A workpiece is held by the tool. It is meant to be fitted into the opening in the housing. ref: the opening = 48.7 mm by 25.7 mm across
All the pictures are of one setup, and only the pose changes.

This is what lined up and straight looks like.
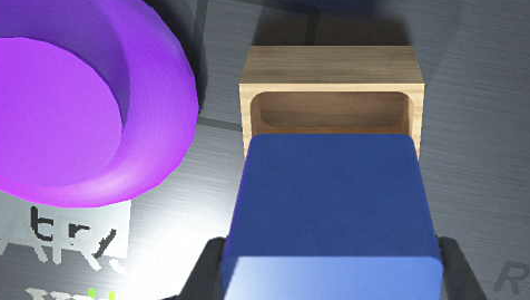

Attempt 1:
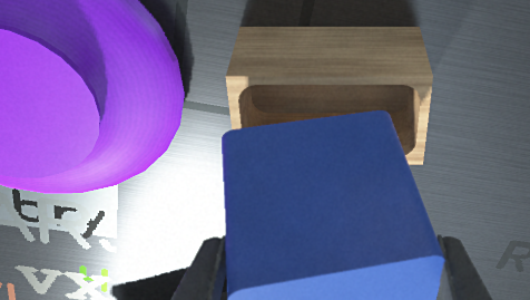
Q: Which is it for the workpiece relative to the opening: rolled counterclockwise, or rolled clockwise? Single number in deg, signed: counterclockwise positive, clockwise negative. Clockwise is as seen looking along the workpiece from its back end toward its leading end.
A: 0
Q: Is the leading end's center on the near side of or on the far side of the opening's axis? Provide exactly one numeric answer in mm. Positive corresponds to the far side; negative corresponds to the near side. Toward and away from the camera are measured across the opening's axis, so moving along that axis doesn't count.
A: 2.8
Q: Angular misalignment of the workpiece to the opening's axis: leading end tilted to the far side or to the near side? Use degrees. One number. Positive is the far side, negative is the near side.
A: -6
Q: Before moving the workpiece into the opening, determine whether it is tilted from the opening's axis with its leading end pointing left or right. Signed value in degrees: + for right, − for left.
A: -11
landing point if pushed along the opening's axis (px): (309, 129)
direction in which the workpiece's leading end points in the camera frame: [-0.19, -0.59, 0.79]

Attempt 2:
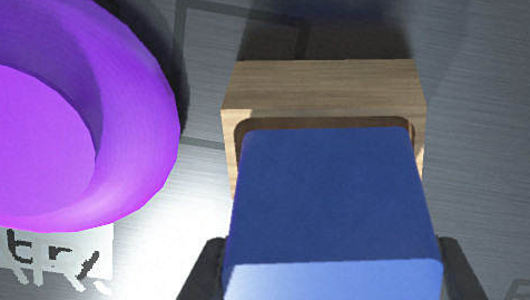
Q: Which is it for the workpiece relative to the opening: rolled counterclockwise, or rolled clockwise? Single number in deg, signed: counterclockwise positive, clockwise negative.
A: -1
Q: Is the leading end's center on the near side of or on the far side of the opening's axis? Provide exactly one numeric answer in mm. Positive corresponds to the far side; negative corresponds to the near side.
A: -0.2
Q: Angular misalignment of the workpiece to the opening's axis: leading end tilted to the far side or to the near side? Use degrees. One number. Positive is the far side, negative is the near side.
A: -1
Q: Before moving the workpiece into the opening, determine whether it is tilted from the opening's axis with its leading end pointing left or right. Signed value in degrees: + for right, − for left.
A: -2
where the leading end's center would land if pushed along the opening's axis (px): (326, 155)
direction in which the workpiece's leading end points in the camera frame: [-0.04, -0.47, 0.88]

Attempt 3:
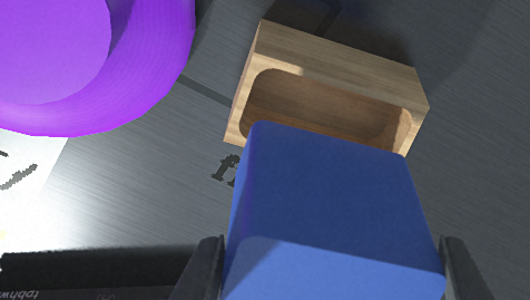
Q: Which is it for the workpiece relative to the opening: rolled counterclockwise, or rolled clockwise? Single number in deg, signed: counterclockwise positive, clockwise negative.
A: 1
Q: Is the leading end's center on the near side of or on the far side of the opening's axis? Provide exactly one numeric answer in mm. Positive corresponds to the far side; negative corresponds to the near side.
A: 4.0
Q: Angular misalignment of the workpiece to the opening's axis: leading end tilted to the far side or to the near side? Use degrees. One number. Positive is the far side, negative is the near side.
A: 1
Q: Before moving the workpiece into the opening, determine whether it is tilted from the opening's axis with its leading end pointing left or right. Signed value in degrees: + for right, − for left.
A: -2
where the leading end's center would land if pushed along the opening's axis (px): (320, 136)
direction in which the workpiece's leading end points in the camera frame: [-0.08, -0.38, 0.92]

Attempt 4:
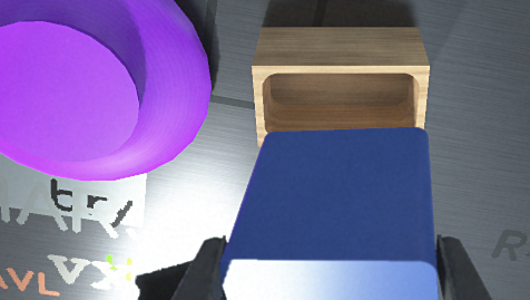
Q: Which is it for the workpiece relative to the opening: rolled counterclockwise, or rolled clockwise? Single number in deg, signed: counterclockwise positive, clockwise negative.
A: 8
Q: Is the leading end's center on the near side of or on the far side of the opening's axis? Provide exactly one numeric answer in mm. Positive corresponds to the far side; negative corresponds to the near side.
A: -1.8
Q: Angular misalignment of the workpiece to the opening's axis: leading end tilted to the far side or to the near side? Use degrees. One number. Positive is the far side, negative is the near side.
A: 0
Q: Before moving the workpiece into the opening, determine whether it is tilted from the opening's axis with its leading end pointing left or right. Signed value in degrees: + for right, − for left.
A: 7
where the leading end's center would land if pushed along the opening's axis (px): (345, 102)
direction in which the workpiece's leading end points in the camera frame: [0.12, -0.46, 0.88]

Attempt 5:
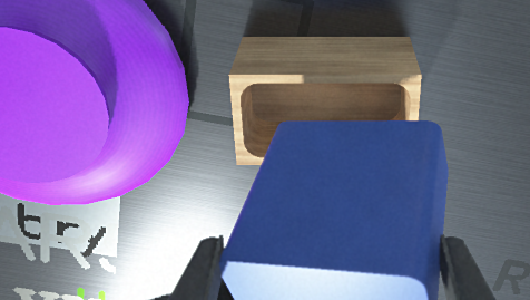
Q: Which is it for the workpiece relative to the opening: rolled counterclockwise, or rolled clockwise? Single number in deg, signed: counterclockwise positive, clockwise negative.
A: 12
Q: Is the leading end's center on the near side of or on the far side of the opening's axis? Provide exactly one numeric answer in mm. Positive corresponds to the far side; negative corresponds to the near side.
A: -0.7
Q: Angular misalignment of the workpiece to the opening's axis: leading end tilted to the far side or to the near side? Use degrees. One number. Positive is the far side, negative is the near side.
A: -11
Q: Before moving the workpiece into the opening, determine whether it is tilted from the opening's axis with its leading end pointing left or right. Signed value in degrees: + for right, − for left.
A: 14
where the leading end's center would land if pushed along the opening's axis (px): (358, 118)
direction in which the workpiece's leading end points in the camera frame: [0.23, -0.57, 0.79]

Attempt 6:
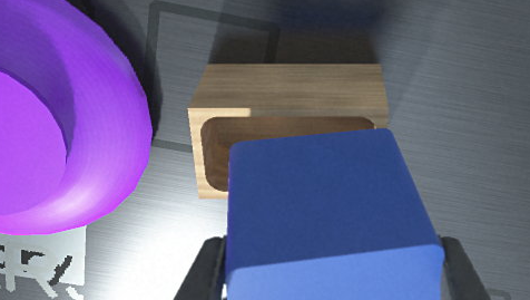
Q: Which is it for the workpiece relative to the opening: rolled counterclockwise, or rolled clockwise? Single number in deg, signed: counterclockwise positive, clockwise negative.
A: 1
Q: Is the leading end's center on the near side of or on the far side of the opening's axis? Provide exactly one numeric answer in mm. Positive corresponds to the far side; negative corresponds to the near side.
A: -0.7
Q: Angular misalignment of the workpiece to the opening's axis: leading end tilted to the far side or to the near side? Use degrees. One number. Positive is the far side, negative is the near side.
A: 1
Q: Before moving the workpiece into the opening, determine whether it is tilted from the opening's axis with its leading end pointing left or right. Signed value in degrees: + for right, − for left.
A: -8
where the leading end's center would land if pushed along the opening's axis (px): (314, 155)
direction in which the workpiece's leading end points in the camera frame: [-0.15, -0.40, 0.90]

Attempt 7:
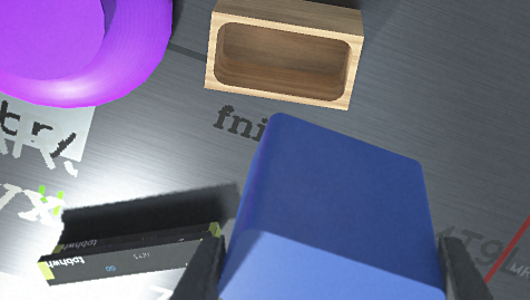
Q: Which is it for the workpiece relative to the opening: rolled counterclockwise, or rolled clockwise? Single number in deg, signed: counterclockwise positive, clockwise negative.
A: -11
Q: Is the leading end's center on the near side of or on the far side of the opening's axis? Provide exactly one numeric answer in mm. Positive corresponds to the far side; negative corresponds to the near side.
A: 1.3
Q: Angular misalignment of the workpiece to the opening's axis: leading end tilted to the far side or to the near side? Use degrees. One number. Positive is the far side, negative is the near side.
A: 0
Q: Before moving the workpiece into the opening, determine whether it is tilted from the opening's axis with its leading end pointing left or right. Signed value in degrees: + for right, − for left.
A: 2
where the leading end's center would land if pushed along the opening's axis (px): (335, 70)
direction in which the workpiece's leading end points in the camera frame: [0.04, -0.40, 0.92]
